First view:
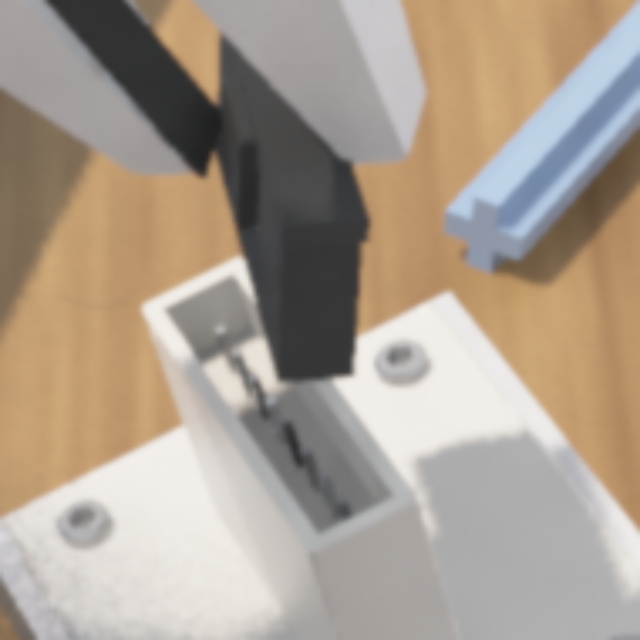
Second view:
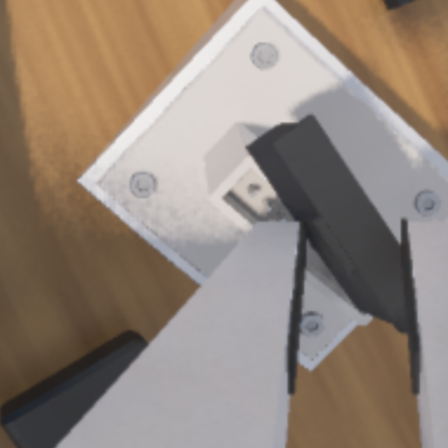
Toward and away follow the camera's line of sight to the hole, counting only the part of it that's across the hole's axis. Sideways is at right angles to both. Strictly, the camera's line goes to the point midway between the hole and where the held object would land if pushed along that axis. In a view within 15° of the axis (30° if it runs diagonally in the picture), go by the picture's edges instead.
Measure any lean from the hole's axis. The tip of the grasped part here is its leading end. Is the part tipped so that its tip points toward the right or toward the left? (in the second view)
Its tip points toward the left.
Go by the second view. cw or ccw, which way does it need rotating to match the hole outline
ccw
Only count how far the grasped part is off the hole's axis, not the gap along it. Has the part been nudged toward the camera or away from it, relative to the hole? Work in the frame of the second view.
Toward it
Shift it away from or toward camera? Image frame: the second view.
Away
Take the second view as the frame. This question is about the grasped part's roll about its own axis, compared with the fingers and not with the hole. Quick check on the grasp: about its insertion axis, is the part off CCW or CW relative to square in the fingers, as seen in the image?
CCW
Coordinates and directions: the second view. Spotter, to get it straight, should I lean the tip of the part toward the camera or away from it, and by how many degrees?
Toward the camera, 7°
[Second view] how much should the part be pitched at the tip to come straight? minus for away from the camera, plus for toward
+7°
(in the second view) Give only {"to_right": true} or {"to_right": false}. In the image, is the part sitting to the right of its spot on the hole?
{"to_right": true}
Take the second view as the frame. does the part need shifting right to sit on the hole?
no
